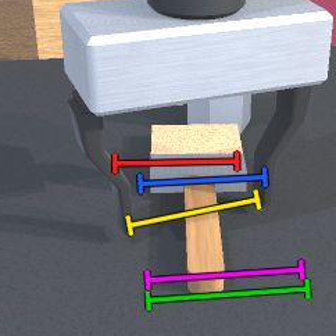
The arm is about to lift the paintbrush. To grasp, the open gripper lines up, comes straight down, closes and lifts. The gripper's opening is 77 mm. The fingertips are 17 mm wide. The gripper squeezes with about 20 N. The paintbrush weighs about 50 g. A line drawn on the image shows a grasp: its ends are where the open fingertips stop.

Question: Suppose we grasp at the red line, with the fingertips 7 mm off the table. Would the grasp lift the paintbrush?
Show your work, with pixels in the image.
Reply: Open fingertips: [115, 163] and [237, 161]
Way in: a finger hits the paintbrush at [240, 160].
Answer: No.
